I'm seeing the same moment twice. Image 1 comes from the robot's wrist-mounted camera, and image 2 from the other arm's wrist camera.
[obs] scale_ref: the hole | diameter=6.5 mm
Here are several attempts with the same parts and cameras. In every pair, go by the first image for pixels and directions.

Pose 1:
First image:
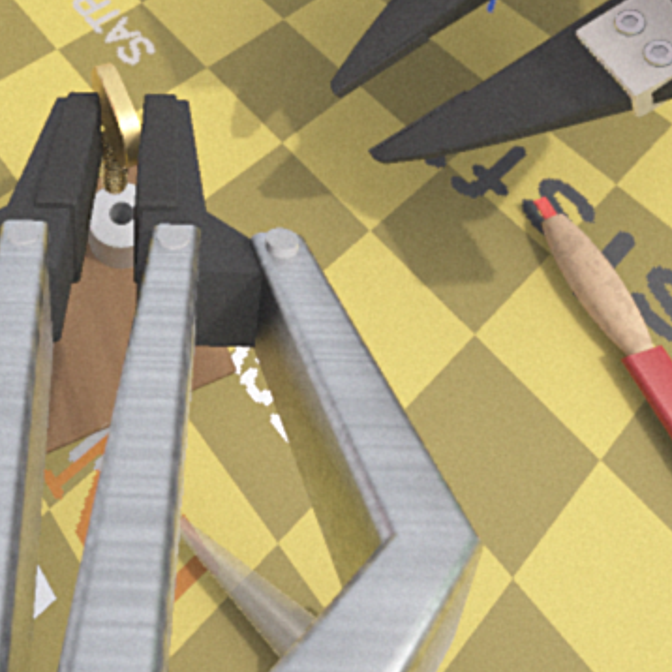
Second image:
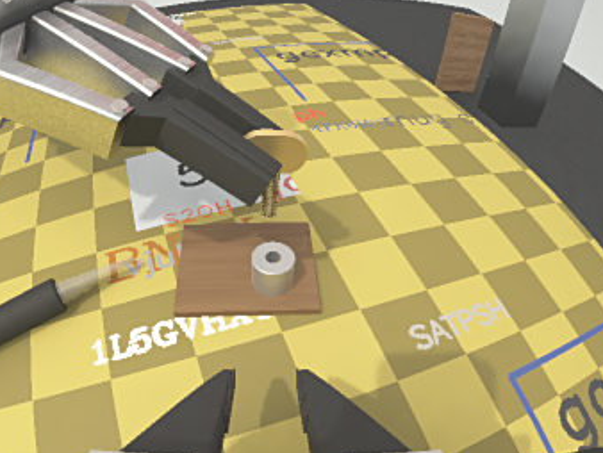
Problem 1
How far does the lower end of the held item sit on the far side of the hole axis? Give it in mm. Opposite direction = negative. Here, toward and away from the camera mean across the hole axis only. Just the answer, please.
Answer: -2.6

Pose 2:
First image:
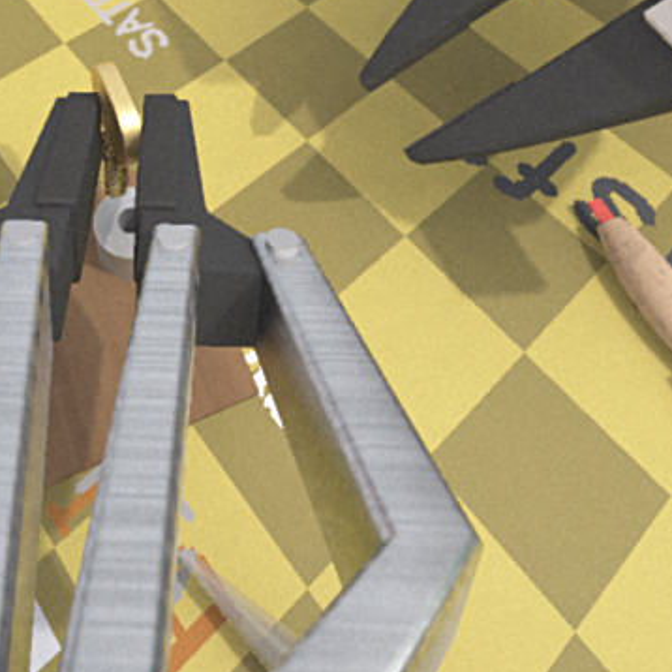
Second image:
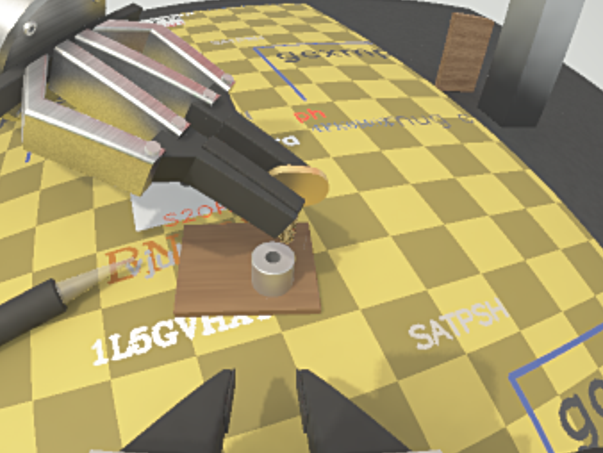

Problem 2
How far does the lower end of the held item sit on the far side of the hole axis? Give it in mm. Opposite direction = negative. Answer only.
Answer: 4.2

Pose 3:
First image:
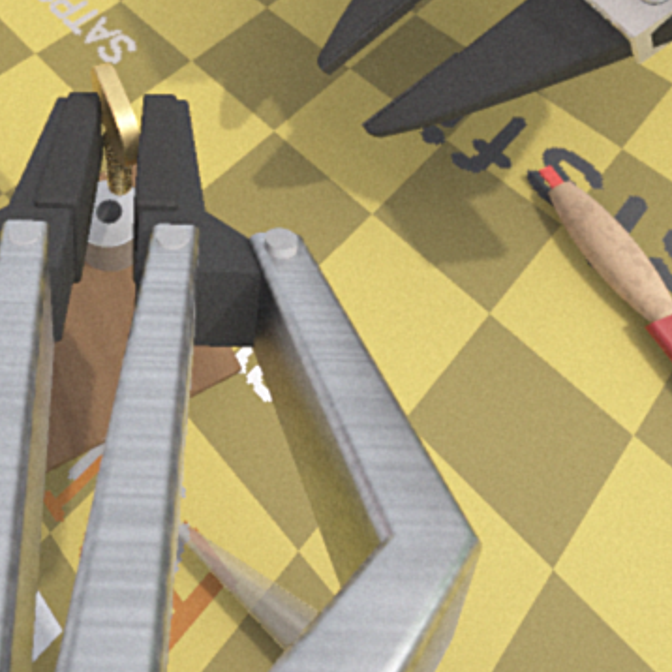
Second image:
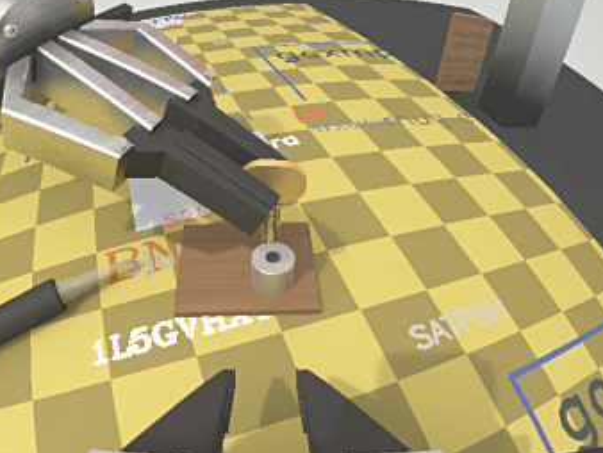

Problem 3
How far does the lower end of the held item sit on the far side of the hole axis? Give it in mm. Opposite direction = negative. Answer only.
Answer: -0.5

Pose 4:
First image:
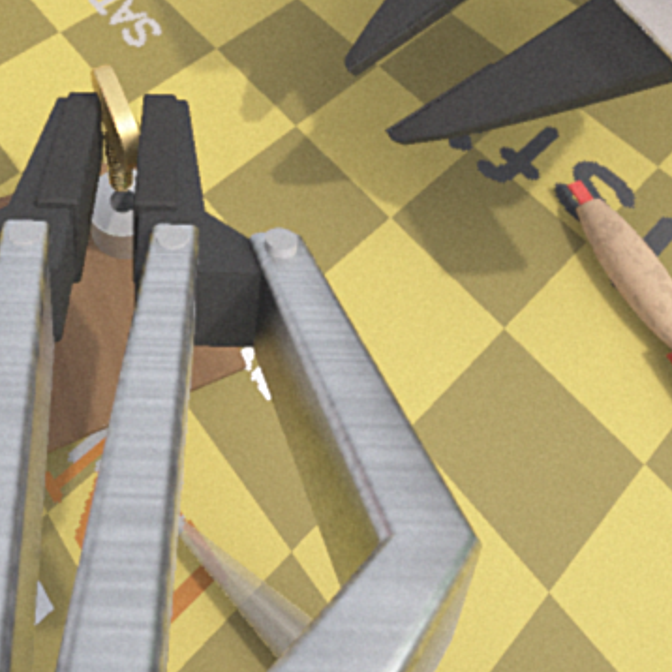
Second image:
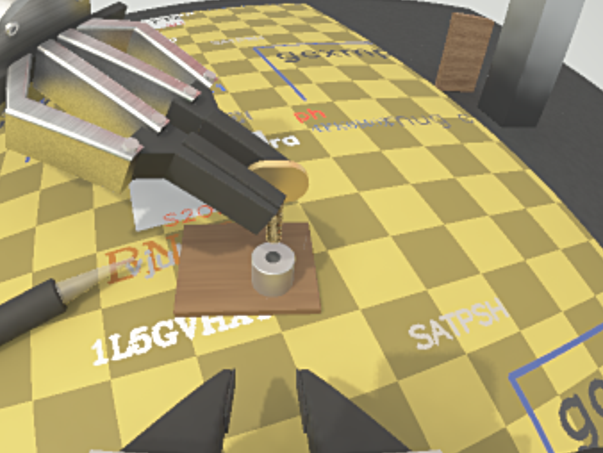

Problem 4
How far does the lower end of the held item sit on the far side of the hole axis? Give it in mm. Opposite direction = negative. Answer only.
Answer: 0.0

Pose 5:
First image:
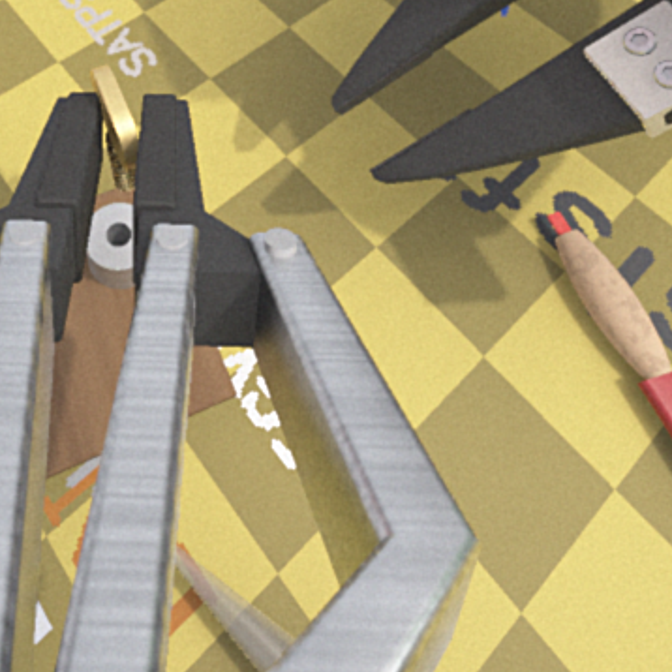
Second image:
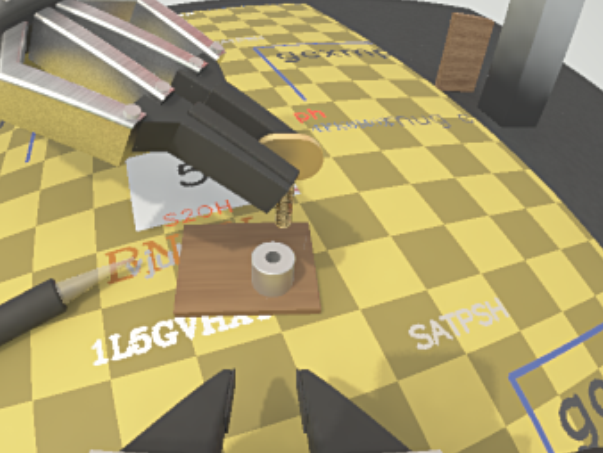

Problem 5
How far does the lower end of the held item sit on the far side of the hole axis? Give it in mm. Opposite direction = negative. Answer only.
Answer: 3.6

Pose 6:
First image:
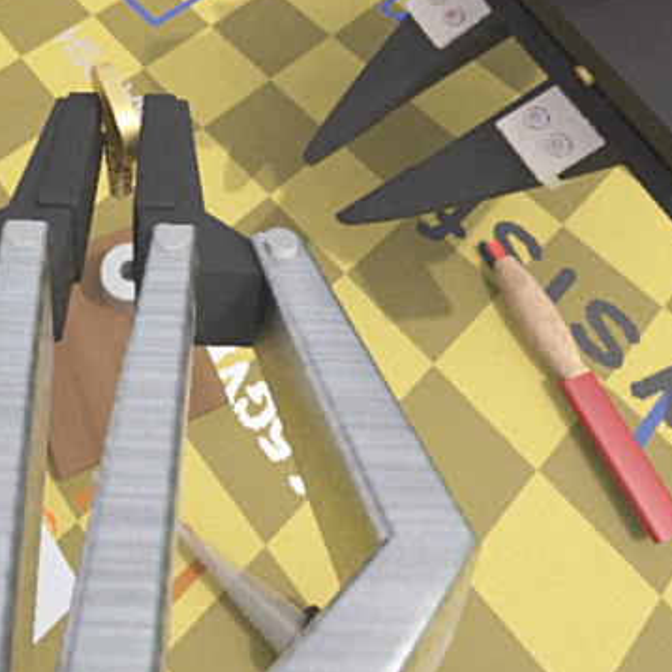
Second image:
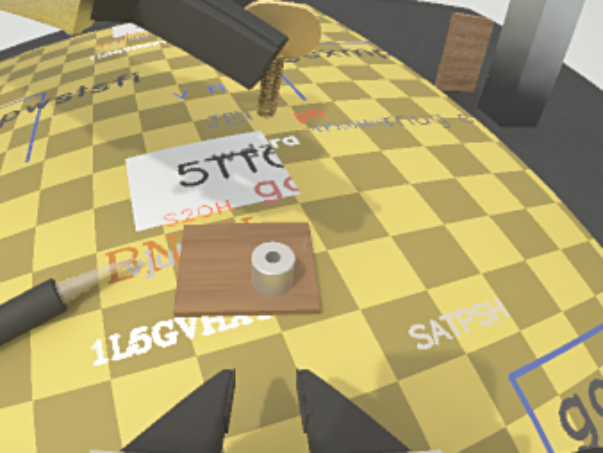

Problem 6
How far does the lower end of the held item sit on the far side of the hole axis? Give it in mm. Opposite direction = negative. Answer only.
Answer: -3.9
